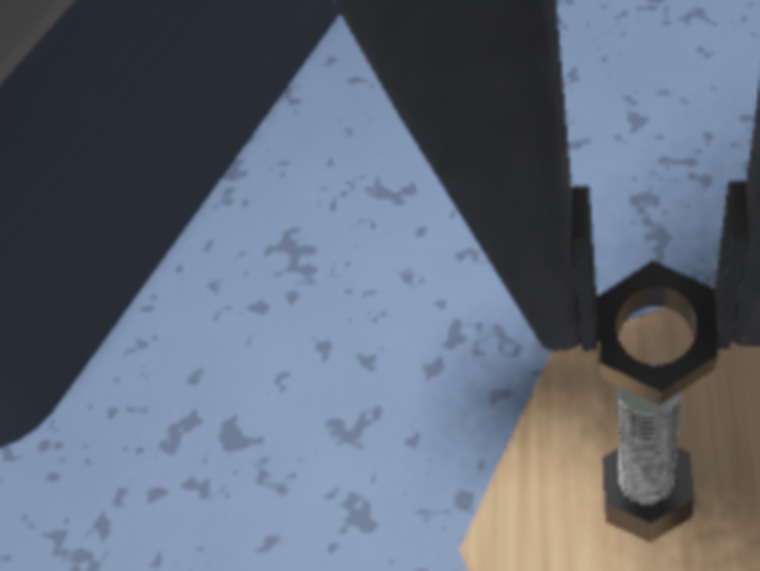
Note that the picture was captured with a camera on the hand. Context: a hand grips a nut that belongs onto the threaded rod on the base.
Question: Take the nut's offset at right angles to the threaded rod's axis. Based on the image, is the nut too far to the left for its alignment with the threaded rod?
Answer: No

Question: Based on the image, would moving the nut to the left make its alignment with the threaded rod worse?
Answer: No

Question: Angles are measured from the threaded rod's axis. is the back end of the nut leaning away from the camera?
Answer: no
